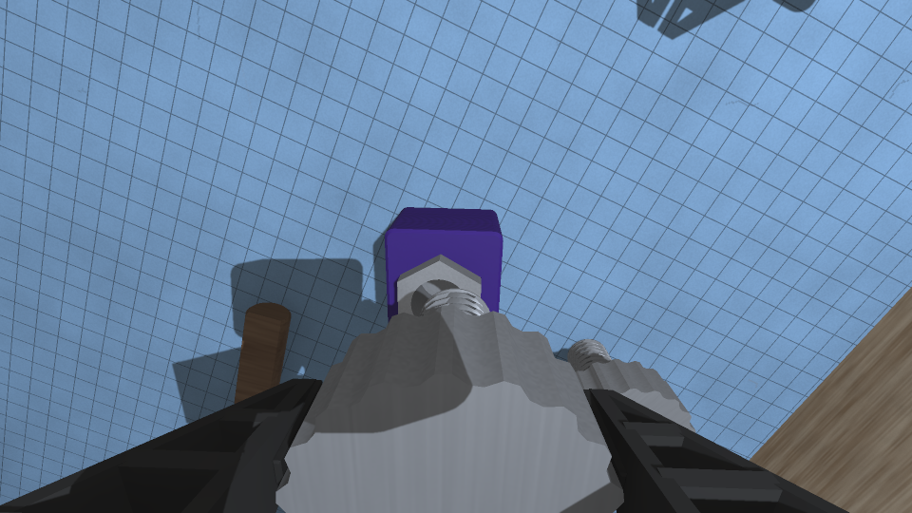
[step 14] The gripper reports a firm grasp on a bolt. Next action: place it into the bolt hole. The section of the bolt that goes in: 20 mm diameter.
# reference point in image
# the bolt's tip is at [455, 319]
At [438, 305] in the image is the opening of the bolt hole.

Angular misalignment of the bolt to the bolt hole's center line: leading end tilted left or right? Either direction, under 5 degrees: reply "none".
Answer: none

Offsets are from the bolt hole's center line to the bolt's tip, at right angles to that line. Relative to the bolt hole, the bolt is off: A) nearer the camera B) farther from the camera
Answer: A

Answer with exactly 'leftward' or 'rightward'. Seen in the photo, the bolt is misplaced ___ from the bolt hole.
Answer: rightward

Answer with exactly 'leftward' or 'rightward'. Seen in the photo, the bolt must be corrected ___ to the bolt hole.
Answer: leftward

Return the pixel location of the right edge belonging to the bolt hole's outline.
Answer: [466, 308]

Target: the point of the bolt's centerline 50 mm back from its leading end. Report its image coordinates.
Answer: [450, 476]

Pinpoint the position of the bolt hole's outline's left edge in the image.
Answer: [411, 301]

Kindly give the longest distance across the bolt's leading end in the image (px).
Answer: 66 px

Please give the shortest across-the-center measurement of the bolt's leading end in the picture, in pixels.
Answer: 59 px

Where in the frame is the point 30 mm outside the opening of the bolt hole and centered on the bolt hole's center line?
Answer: [431, 351]

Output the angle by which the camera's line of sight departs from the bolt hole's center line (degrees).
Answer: 27.0 degrees

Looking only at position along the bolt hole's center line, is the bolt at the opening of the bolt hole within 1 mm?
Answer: No

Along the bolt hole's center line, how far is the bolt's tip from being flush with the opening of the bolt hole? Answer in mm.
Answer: 35 mm

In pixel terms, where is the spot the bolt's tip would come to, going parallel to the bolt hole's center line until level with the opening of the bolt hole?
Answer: [459, 271]

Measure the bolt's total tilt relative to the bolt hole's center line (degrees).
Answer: 1.3 degrees
